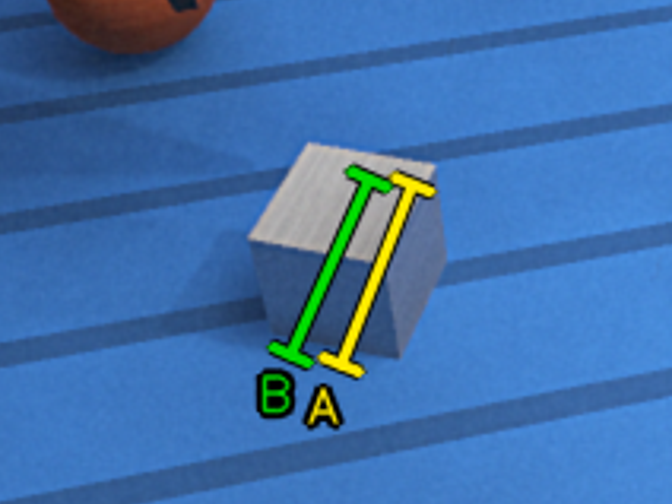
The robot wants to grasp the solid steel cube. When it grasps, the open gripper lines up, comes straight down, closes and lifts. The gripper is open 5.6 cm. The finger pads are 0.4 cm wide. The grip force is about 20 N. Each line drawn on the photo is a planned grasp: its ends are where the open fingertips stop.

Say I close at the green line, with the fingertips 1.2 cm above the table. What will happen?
It's held firmly, and lifts cleanly.
